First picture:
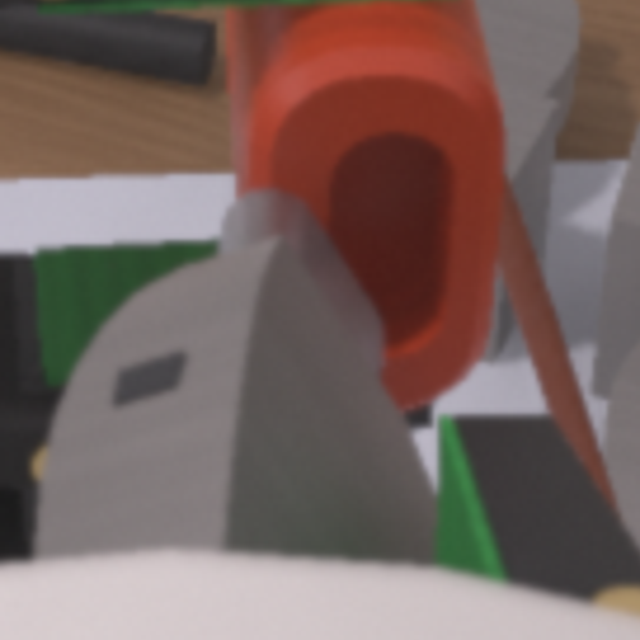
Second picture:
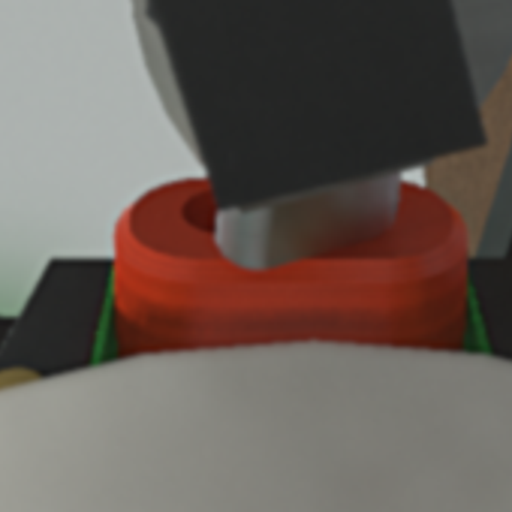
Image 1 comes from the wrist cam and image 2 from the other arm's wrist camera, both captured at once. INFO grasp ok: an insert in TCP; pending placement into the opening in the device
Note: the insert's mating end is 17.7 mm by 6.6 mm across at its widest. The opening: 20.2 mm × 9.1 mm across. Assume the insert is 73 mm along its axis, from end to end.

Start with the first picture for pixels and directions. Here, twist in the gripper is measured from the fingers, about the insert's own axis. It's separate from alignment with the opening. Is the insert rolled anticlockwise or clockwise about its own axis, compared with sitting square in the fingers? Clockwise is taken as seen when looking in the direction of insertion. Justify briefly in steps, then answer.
Across its tip, its midline runs from [267, 285] to [343, 261]
Square in the fingers, that would run from [262, 269] to [348, 278]
So it's rolled about 30° anticlockwise
Answer: Anticlockwise
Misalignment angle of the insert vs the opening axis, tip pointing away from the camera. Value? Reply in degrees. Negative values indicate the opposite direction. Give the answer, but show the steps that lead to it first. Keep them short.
Tip at [305, 273]
20 mm back along its center line: [281, 482]
If it were straight, that would be at [325, 463]
The difference has a component of 17.3 px further from the camera
At about 11.83 px/mm, that's 17.3 / 11.83 = 1.5 mm
Its rear end leans asin(1.5 / 20) = 4° that way, so its tip points nearer to the camera
Answer: -4
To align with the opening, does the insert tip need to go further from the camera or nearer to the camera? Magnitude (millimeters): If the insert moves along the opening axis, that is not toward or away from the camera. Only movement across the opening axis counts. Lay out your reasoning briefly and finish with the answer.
The first picture: tip at [305, 273], opening at [389, 247]
The second picture: tip at [306, 232], opening at [288, 210]
Let g be the gap along the axis, d the offset away from the first picture's camera, and s the offset to the right in the first picture
s ≈ -6.3 mm
In the first picture it looks 1.0 mm out along the axis: 0.6 g + 0.8 d + 0.02 s = 1.0
In the second picture it looks -2.0 mm out along the axis: 0.88 g + 0.08 d + 0.47 s = -2.0
Solving: g = 1.0 mm, d = 0.6 mm
Answer: Nearer, 0.6 mm
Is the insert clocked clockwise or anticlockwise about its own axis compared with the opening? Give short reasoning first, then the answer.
Across its tip, its midline runs from [267, 285] to [343, 261]
Matched to the opening, that would run from [262, 269] to [348, 277]
So it's rolled about 29° anticlockwise
Answer: Anticlockwise
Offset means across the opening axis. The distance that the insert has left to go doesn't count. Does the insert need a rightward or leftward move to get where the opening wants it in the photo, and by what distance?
Rightward, 6.3 mm
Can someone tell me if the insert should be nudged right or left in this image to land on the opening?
It should be nudged right.
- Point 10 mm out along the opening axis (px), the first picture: [403, 335]
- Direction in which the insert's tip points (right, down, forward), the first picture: [0.14, -0.51, 0.85]
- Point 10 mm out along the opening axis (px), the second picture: [288, 112]
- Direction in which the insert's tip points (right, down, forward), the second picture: [-0.09, 0.91, 0.41]
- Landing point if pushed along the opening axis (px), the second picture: [306, 243]
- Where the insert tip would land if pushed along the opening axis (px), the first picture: [304, 264]
